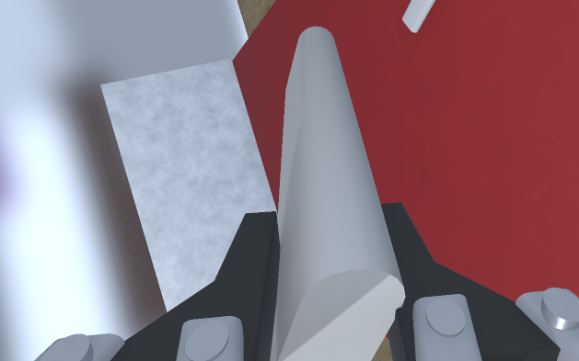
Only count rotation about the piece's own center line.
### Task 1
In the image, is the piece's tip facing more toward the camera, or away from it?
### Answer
away
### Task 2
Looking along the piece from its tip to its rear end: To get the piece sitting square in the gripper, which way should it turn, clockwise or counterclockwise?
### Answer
clockwise
